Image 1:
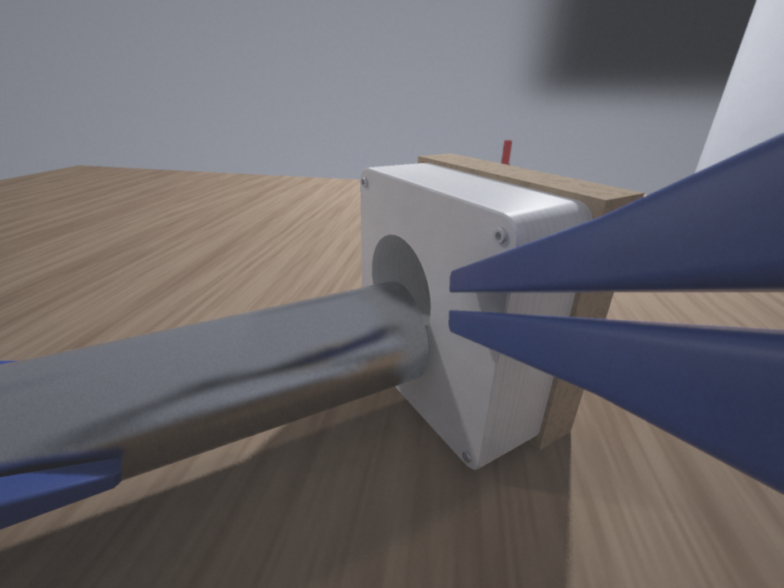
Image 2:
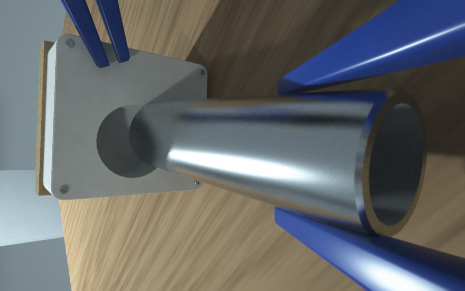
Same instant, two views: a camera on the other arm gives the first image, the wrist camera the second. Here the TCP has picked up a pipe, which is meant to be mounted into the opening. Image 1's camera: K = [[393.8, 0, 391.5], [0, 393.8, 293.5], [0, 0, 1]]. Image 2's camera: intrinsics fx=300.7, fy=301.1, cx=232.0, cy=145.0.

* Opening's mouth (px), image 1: [398, 289]
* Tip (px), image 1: [401, 330]
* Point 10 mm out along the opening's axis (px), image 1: [375, 294]
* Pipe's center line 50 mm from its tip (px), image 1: [274, 365]
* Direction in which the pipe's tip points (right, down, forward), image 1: [0.88, -0.20, 0.43]
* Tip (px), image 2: [161, 134]
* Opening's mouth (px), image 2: [135, 141]
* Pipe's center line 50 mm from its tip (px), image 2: [206, 140]
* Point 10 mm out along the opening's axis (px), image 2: [141, 142]
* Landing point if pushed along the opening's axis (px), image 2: [160, 134]
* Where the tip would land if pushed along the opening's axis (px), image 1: [403, 329]
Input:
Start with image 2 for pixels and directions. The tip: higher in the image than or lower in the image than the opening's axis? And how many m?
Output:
Higher, 0.0048 m
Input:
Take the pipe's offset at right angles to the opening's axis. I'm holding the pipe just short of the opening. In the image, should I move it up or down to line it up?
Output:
down
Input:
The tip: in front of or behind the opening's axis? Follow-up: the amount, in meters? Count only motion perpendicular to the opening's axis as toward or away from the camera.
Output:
Behind, 0.0158 m
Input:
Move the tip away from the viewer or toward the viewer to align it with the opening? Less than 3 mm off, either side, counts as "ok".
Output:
Toward
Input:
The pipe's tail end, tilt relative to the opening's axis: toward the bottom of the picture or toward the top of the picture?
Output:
Down
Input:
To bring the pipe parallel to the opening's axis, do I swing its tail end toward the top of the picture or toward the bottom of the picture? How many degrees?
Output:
Up, 3°
